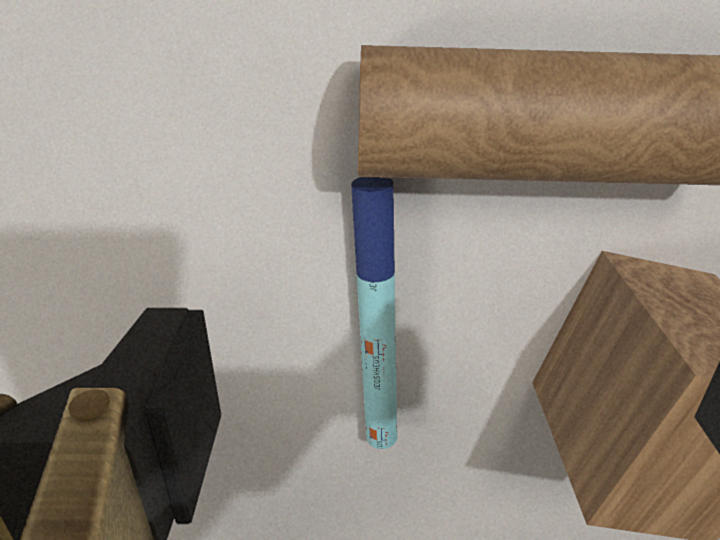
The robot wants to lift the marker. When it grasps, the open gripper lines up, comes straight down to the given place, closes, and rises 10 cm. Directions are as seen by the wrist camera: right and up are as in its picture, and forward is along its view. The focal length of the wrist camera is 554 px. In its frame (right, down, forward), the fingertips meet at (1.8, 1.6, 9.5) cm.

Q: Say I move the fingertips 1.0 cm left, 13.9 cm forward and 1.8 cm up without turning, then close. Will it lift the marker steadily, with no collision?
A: Yes

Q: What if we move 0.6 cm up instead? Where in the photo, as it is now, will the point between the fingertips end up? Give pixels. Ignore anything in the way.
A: (465, 332)

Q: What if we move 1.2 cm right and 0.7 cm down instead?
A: (535, 404)

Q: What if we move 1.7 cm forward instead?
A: (449, 351)

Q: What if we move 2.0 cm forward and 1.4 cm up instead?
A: (448, 281)
